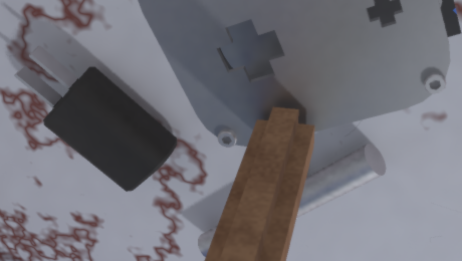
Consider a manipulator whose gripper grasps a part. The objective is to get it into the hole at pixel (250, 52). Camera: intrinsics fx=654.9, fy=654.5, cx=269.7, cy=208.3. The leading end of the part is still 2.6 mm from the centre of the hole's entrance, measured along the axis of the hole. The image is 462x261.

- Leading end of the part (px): (285, 132)
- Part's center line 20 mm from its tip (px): (271, 178)
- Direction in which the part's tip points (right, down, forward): [0.19, -0.65, 0.74]
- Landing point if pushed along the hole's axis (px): (286, 127)
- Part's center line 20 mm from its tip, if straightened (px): (275, 177)

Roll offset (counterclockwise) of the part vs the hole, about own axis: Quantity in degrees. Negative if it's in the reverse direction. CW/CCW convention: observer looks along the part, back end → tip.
-22

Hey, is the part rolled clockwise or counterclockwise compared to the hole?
Clockwise

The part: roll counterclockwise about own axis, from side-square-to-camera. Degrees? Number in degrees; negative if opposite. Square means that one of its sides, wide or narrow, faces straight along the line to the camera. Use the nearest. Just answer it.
14

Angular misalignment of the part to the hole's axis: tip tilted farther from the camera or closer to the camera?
Closer

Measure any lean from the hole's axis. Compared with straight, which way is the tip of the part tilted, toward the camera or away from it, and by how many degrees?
Toward the camera, 2°

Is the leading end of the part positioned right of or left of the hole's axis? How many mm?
14.7 mm right

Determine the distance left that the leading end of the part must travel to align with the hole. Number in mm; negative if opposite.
14.7

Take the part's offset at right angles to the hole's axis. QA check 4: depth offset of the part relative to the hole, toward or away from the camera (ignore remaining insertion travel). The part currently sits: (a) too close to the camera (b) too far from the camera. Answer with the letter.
b

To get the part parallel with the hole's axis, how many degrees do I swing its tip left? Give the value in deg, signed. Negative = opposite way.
2

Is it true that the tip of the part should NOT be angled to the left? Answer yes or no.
no
